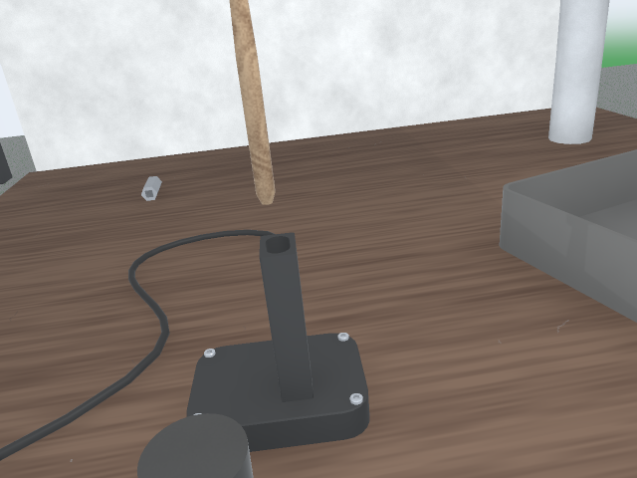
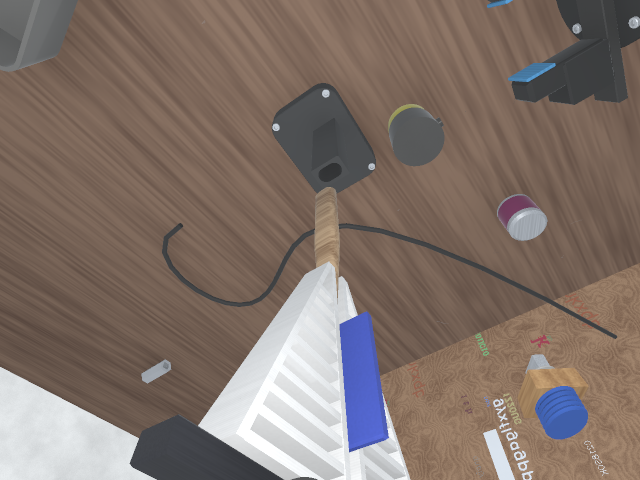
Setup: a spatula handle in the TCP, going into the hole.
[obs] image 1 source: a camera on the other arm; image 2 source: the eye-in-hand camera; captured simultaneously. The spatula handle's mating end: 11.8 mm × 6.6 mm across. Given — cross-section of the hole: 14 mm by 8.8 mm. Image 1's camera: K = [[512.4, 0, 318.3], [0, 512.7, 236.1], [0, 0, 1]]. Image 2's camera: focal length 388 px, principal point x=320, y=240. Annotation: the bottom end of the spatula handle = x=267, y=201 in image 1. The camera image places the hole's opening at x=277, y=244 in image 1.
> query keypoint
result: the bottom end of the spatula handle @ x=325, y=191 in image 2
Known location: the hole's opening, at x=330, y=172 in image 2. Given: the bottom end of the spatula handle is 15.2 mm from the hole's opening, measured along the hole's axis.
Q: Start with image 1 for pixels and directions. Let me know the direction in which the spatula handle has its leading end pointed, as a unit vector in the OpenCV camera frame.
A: [0.09, 0.90, 0.42]

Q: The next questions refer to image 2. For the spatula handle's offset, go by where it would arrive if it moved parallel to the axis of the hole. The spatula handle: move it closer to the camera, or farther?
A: Closer

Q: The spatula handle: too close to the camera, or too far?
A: Too far

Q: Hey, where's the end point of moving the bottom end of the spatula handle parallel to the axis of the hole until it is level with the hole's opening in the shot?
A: x=325, y=178

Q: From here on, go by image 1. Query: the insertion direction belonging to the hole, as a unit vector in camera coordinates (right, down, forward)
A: [0.09, 0.90, 0.42]

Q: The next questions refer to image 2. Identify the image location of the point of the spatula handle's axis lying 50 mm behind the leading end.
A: x=327, y=247

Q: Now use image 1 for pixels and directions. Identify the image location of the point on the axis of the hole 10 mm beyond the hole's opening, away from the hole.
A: x=274, y=218

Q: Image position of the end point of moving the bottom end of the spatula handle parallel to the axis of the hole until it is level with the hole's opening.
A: x=272, y=239

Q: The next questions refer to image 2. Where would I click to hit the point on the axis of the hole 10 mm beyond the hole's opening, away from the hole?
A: x=330, y=180
